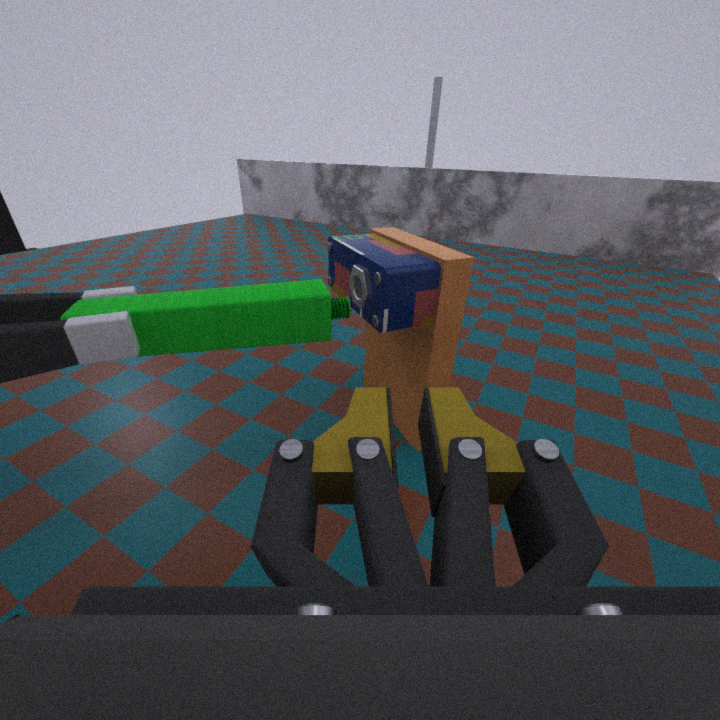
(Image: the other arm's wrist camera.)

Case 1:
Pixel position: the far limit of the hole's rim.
x=353, y=288
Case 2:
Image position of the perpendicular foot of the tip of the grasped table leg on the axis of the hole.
x=333, y=290
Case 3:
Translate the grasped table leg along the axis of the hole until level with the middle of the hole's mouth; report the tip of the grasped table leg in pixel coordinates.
x=373, y=303
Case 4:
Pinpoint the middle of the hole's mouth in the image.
x=357, y=287
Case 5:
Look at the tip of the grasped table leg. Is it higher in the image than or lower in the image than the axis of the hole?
lower
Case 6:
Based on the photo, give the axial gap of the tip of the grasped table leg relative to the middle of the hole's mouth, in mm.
12.7
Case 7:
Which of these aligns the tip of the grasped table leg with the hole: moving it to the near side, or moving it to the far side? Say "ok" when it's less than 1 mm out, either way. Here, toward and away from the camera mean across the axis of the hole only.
far side
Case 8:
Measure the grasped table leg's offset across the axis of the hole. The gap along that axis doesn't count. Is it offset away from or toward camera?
Toward
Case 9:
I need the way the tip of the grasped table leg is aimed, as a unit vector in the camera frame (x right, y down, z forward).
[0.96, -0.12, 0.25]
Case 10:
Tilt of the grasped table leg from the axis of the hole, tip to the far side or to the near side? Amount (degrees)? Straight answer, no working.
8° to the near side
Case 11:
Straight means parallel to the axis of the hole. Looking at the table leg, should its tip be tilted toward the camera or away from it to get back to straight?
away
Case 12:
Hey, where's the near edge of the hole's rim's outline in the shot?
x=361, y=286
